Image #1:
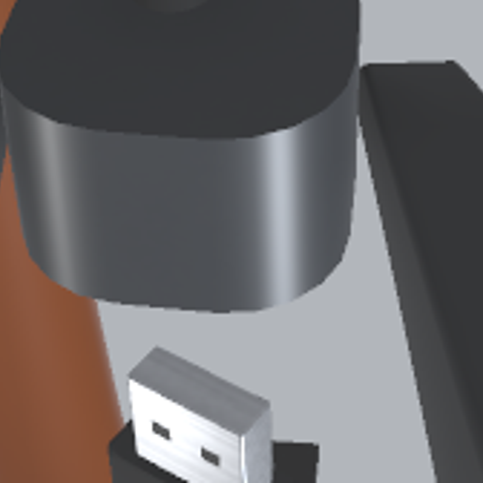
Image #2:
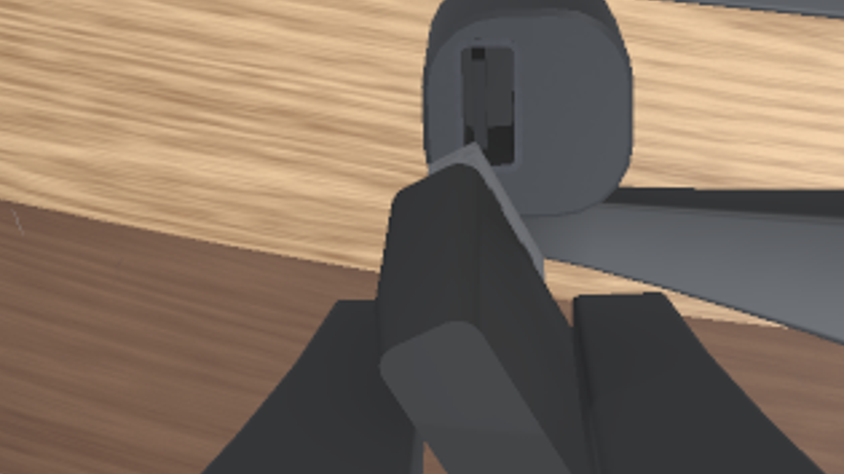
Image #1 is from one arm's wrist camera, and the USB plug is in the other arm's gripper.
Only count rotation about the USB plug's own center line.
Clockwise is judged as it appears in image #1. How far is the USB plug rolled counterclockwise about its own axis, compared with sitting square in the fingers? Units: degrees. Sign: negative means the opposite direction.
-27

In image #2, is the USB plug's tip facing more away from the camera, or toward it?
Away

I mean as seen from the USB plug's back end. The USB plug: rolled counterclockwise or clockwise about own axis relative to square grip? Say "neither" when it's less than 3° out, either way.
Counterclockwise

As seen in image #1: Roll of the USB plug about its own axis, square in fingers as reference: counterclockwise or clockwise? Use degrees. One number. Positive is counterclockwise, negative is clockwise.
-27

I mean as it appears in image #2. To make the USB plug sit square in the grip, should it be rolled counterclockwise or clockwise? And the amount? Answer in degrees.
27° clockwise
